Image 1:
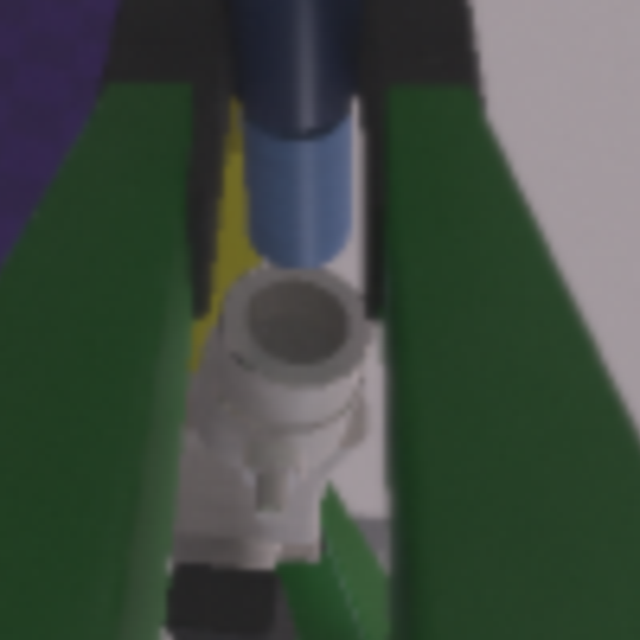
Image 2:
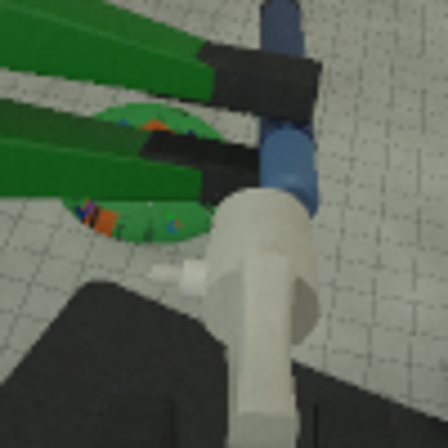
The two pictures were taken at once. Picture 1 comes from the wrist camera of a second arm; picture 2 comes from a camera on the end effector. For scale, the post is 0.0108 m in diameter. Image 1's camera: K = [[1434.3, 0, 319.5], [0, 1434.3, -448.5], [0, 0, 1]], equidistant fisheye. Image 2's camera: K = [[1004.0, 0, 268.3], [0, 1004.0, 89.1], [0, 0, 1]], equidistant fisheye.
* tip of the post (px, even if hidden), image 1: (299, 238)
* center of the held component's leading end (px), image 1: (297, 321)
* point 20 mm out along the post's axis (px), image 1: (300, 337)
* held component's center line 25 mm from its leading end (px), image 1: (263, 425)
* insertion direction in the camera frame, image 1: [0.00, -0.90, -0.43]
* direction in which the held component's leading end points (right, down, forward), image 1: [0.18, -0.88, -0.44]
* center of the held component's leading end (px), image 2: (261, 226)
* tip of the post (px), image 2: (290, 205)
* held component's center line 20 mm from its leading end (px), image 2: (260, 306)
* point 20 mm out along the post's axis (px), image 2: (292, 262)
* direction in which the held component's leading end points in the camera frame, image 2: [0.01, -0.51, 0.86]
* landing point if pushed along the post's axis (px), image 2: (262, 202)
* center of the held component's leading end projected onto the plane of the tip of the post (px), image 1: (297, 276)
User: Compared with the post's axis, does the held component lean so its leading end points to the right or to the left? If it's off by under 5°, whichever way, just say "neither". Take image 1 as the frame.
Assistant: right
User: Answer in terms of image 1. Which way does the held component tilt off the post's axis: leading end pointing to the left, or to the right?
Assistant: right
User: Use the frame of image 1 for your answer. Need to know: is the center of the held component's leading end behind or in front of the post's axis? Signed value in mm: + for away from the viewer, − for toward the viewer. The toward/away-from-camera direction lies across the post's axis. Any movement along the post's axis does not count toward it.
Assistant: -5.0
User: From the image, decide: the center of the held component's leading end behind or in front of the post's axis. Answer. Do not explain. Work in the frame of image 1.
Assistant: in front
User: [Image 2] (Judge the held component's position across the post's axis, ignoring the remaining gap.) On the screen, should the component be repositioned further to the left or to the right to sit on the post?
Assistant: It should be repositioned further to the right.
